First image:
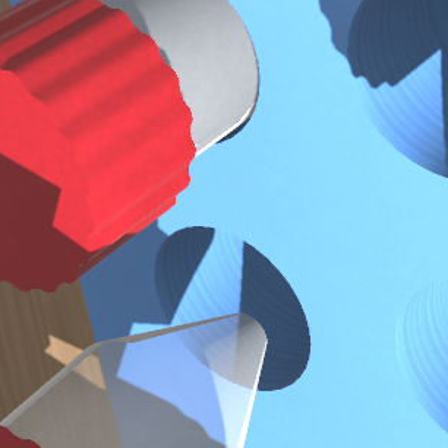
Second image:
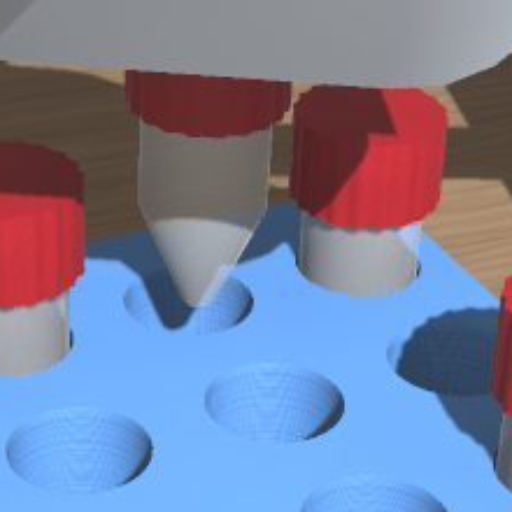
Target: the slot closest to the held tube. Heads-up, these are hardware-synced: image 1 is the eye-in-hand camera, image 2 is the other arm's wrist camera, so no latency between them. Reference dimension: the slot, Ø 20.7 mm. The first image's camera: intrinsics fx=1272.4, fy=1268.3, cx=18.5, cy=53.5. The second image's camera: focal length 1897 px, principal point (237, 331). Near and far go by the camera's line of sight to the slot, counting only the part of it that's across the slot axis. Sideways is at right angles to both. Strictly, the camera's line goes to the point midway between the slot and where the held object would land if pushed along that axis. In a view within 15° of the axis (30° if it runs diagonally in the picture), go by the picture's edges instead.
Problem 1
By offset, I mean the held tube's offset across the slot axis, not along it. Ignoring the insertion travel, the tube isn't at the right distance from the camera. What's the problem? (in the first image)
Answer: It's too close to the camera.

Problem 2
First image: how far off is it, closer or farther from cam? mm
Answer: closer, 2.8 mm

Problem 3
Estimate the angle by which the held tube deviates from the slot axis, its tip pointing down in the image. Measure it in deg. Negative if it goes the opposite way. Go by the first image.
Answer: -1

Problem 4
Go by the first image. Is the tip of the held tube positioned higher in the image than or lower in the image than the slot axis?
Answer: lower

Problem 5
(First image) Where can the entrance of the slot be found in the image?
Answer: (228, 309)

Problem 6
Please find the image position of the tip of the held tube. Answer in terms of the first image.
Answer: (247, 332)

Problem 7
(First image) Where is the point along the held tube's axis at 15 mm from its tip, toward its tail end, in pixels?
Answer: (166, 412)

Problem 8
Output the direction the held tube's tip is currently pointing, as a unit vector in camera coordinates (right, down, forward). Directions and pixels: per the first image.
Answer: [0.65, -0.38, 0.65]

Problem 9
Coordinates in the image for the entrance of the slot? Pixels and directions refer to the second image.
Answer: (188, 299)

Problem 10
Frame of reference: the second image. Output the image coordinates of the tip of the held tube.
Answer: (198, 299)

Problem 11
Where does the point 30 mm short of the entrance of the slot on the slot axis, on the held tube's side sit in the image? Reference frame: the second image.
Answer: (193, 130)

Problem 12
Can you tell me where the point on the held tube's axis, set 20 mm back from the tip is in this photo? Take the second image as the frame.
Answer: (203, 188)

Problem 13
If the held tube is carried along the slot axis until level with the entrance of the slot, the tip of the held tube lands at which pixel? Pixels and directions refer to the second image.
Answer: (197, 313)

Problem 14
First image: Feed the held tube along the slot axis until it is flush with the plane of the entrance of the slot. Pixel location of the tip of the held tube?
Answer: (261, 320)

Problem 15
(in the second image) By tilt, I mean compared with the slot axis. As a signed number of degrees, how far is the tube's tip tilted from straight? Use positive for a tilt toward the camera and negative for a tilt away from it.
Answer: -2°

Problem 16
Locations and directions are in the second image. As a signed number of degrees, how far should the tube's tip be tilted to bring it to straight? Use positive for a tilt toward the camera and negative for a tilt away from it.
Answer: +2°
